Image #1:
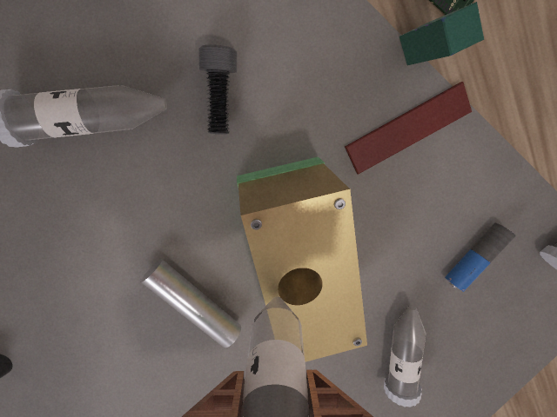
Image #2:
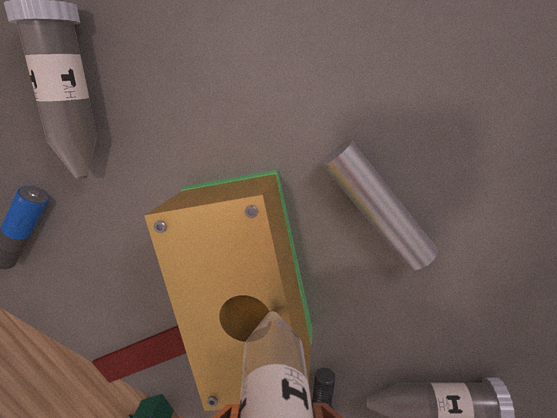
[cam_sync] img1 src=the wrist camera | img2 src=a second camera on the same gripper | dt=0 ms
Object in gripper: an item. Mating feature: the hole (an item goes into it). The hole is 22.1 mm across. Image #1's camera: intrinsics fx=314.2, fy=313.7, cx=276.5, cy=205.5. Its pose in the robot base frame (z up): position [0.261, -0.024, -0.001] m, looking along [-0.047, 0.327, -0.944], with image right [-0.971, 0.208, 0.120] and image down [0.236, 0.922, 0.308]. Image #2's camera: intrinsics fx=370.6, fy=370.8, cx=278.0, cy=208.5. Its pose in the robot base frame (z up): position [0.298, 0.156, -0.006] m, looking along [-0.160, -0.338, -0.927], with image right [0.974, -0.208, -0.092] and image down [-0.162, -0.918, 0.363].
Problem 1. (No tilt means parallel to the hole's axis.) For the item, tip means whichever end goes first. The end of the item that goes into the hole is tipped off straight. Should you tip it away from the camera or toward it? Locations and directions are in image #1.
toward
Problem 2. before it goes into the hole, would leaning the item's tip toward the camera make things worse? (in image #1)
no
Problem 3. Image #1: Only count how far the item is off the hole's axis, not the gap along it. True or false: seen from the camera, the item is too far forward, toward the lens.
False
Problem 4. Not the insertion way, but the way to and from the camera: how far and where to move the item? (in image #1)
1.4 mm closer to the camera
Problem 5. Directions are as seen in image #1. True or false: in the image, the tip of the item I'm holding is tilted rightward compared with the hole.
True
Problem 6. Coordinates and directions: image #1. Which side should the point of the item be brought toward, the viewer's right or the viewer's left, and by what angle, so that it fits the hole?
The viewer's left, 7°
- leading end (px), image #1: (277, 301)
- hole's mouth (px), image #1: (300, 287)
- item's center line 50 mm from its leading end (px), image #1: (275, 395)
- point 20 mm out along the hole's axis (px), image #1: (310, 316)
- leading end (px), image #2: (272, 317)
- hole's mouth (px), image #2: (245, 319)
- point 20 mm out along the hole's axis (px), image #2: (234, 349)
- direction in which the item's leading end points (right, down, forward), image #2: [-0.04, -0.35, 0.94]
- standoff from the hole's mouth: 3.7 mm
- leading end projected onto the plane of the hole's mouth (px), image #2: (273, 312)
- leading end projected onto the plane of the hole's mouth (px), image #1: (276, 296)
